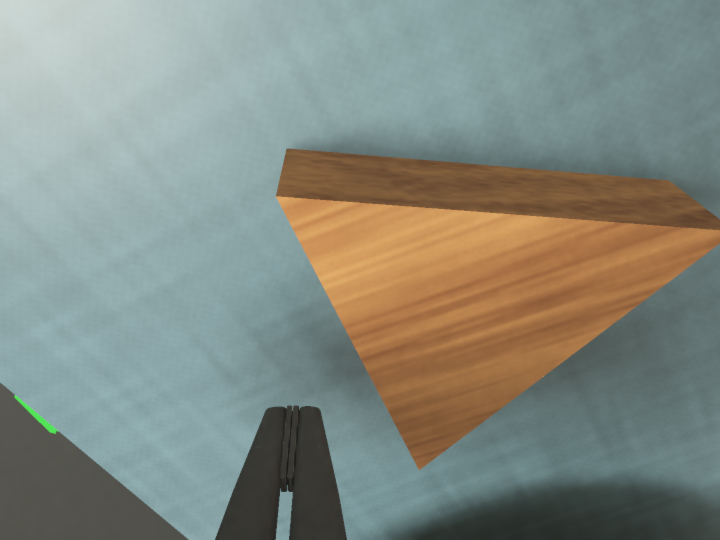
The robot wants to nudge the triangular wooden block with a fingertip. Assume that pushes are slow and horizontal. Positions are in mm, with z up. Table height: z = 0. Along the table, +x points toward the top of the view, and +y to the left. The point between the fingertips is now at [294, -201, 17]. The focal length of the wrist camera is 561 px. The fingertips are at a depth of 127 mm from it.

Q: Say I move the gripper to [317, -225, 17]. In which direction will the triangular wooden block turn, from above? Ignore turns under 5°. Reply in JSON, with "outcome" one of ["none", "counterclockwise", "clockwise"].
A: {"outcome": "none"}
